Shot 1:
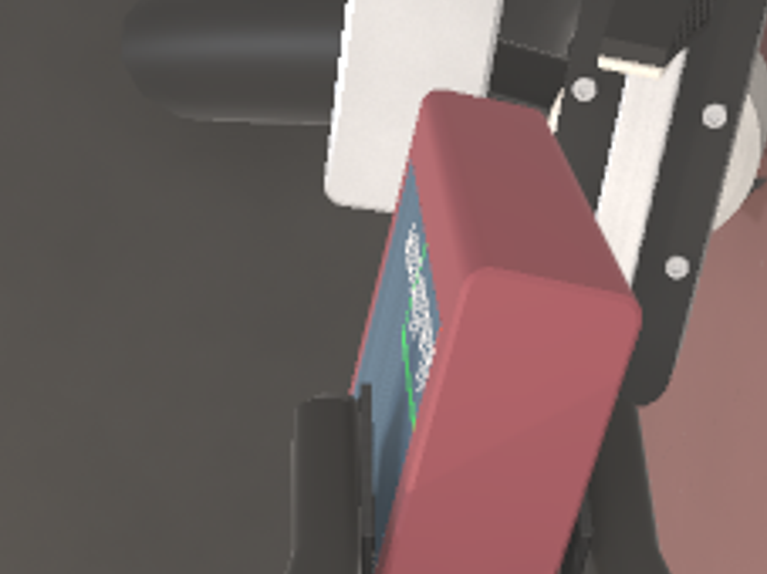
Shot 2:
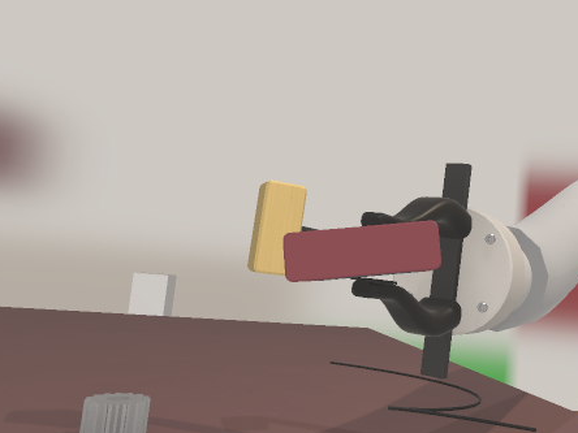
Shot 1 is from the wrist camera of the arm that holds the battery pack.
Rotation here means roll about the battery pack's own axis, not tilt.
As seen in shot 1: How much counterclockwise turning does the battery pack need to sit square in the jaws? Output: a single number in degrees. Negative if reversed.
12

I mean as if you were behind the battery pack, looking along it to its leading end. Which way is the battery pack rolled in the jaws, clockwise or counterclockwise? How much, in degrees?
clockwise, 12°

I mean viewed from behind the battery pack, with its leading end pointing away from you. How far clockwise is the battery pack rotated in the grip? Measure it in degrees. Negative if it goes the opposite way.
12

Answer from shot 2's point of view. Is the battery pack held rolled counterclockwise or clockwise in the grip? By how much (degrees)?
counterclockwise, 12°
